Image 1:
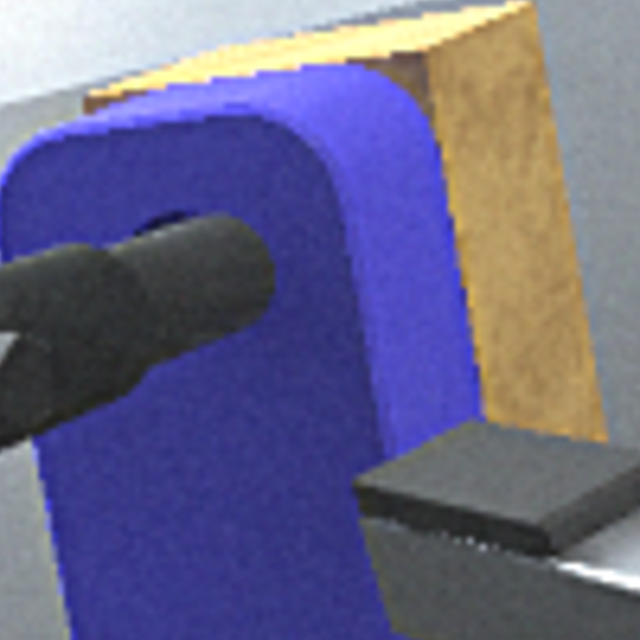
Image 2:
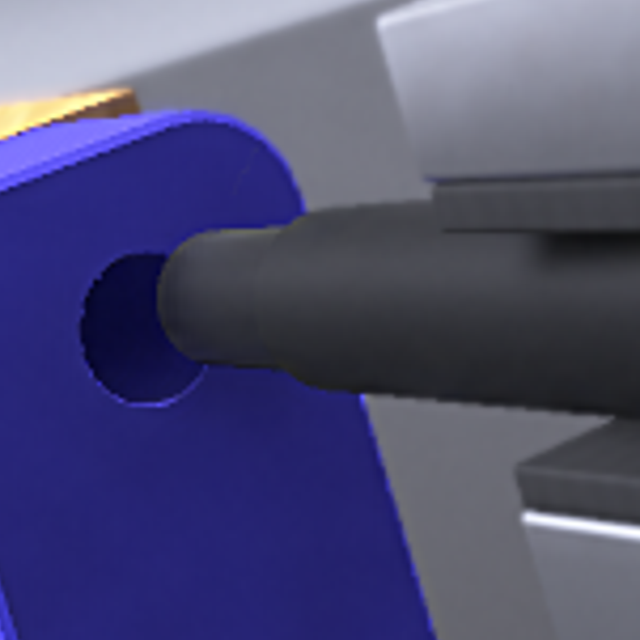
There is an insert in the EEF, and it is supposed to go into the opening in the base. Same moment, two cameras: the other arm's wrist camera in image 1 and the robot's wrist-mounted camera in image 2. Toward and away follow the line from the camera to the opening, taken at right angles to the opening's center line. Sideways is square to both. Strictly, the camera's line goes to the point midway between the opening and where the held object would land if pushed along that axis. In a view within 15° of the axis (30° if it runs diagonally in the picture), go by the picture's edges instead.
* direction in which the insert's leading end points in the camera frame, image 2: [-0.36, -0.01, 0.93]
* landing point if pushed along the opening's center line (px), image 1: (235, 266)
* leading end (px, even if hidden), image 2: (217, 298)
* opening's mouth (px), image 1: (182, 278)
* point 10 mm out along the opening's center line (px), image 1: (118, 312)
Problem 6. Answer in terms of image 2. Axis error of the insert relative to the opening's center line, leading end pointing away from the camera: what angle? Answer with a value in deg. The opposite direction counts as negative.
7
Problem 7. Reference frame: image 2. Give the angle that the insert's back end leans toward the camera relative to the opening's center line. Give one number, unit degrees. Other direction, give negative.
7
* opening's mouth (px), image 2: (148, 329)
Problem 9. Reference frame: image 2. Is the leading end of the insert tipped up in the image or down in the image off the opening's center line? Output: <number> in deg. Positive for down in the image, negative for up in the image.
0
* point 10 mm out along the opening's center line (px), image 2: (232, 332)
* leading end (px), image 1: (225, 271)
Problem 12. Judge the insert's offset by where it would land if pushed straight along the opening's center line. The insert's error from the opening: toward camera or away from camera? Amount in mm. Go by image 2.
Away from camera, 4 mm.
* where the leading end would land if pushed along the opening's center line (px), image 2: (203, 298)
